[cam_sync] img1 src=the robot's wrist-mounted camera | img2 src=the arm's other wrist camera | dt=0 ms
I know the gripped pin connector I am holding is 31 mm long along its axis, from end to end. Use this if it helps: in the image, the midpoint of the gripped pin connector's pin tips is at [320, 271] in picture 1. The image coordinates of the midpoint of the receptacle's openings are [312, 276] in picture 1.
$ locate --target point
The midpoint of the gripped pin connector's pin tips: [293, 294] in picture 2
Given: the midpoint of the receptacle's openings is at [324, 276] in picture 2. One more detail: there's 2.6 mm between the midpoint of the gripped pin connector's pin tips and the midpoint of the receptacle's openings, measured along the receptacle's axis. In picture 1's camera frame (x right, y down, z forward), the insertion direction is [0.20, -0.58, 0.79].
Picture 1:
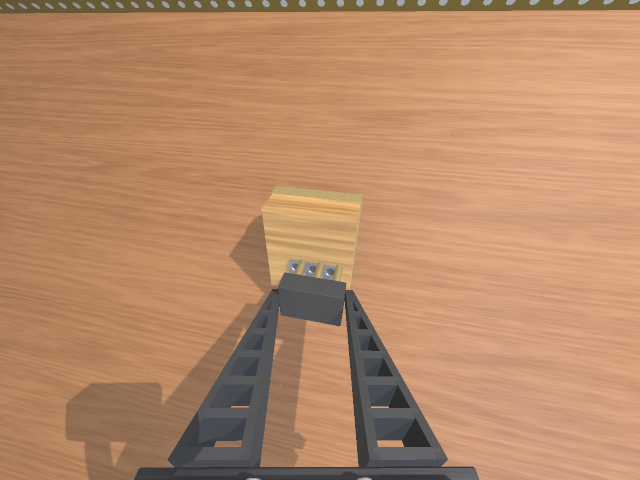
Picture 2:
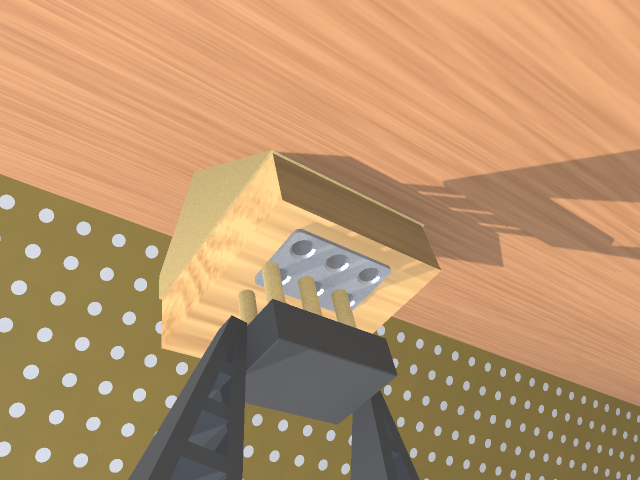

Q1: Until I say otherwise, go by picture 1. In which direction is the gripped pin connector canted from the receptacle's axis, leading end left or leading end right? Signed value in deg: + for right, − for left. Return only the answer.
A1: 0

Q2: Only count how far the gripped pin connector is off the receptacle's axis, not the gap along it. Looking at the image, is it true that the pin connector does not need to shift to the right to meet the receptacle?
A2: Yes

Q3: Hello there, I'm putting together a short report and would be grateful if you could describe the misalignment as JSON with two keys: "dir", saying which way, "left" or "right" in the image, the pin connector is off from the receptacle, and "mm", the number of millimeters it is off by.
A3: {"dir": "right", "mm": 4.0}

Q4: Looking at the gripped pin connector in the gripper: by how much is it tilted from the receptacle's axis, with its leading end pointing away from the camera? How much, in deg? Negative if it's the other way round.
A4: 0

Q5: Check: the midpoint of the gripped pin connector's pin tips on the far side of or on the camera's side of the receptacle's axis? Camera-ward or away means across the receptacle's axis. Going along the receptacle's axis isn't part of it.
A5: Camera's side

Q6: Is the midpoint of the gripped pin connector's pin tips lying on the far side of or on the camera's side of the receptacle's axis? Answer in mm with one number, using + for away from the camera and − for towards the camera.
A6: -9.0

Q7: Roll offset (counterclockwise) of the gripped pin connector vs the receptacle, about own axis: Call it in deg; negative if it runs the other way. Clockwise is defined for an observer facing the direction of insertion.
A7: -1

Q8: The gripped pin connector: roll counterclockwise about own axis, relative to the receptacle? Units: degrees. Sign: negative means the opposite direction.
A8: -1

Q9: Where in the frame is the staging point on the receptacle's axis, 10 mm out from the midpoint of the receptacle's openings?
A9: [309, 286]

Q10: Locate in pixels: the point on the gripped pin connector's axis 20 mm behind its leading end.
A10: [314, 293]

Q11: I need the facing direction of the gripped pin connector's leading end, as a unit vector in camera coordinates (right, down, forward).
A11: [0.20, -0.58, 0.79]

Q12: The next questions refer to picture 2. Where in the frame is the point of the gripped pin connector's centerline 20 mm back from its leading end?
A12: [304, 352]

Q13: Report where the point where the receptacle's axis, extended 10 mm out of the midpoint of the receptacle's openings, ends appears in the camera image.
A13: [331, 303]

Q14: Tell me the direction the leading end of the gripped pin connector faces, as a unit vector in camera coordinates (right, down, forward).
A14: [-0.18, -0.68, 0.71]

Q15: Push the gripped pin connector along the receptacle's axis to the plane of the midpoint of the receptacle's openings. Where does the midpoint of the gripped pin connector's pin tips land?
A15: [292, 288]

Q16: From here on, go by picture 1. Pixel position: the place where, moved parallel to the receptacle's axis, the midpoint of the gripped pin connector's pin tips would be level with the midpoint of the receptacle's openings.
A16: [321, 268]

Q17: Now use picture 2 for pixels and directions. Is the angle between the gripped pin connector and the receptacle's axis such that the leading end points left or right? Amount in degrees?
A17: 0°

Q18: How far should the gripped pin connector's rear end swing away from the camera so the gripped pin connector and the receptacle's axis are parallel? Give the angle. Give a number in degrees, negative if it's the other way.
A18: 0
